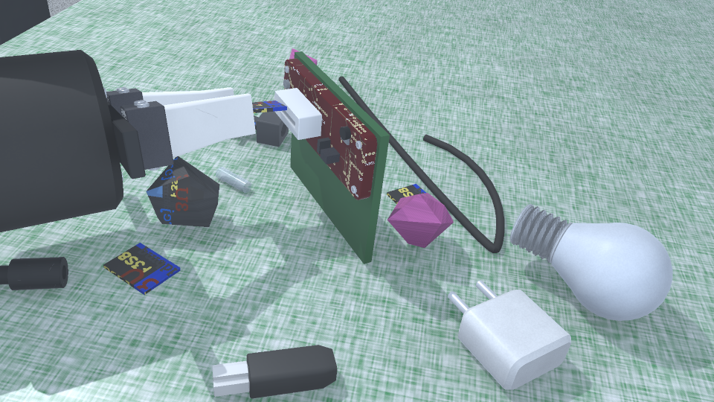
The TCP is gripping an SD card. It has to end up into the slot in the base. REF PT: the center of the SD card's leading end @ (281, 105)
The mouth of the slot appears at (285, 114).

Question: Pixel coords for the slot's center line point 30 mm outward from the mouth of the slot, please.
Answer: (234, 123)

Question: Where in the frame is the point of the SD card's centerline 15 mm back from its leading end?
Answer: (254, 107)

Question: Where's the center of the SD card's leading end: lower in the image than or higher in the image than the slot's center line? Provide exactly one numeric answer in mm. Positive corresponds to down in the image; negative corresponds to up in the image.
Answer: -5.7

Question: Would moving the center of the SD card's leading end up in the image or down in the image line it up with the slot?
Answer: down

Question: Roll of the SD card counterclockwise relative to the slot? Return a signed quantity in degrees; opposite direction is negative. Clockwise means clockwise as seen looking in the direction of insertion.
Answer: 19

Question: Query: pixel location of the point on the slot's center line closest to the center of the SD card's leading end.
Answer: (281, 115)

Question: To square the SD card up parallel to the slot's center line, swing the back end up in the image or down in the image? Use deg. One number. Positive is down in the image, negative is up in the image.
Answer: 4

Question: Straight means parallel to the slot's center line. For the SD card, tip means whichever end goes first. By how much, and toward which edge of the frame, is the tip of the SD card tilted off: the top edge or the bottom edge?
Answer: 4° toward the bottom edge

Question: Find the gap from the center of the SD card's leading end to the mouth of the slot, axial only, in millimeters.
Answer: 2.8 mm

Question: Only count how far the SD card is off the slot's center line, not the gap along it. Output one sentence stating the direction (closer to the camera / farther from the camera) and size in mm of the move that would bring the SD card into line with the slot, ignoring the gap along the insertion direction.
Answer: Move it 2.7 mm farther from the camera.

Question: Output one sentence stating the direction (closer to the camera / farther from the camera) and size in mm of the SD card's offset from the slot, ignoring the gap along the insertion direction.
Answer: The SD card is 2.7 mm closer to the camera.

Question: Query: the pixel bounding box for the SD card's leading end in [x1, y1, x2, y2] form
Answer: [275, 100, 287, 110]

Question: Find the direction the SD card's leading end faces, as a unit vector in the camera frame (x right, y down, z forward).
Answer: [0.93, -0.14, 0.35]

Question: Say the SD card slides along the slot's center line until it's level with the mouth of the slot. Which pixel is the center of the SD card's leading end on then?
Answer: (285, 104)

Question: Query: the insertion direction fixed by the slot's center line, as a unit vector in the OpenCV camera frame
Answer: [0.88, -0.21, 0.43]
